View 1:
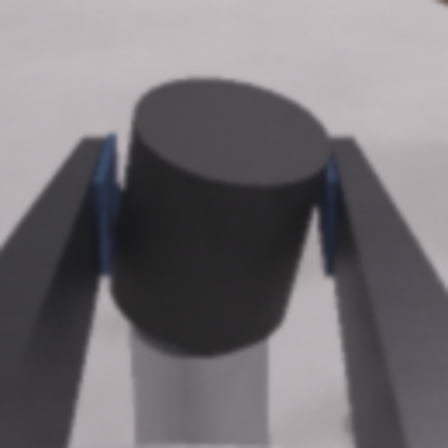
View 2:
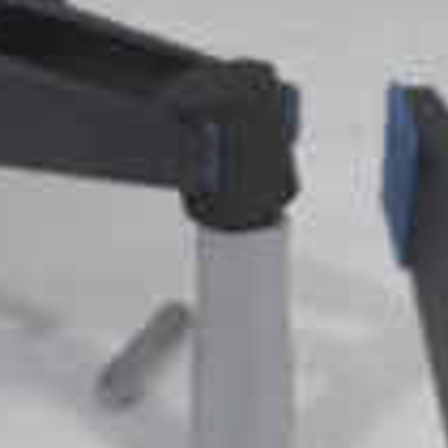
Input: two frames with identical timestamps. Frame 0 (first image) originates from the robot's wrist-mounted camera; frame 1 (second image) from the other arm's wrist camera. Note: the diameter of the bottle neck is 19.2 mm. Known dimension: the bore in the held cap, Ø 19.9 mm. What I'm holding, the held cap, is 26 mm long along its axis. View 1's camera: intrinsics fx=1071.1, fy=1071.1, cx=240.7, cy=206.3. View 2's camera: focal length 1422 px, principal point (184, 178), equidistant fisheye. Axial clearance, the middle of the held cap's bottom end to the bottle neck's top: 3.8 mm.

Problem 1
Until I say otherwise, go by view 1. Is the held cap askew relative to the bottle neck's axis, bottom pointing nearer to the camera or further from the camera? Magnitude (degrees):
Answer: Further, 7°

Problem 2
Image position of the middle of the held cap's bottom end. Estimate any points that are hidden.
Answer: (198, 291)

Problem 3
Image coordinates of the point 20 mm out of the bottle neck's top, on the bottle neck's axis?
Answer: (195, 183)

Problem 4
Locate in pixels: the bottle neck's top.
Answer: (199, 314)

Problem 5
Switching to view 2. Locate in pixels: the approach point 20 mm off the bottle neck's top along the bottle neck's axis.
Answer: (242, 122)

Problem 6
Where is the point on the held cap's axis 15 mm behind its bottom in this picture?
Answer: (226, 132)

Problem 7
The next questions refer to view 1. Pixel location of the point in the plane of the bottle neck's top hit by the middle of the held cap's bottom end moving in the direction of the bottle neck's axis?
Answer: (199, 315)

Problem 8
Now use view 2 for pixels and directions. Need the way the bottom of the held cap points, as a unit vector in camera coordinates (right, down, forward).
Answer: [0.22, 0.89, 0.41]

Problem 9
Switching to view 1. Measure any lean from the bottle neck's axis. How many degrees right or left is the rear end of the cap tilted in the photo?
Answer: 11° right.

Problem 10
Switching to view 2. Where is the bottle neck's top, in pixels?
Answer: (242, 216)

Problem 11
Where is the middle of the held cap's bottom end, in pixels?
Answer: (242, 198)

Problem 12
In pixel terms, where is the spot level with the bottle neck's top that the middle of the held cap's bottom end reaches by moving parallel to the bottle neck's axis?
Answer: (242, 216)

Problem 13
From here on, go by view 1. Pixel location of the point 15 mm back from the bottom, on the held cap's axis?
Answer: (217, 200)

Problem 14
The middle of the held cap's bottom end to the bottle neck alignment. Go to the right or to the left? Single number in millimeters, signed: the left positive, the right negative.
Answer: 0.0
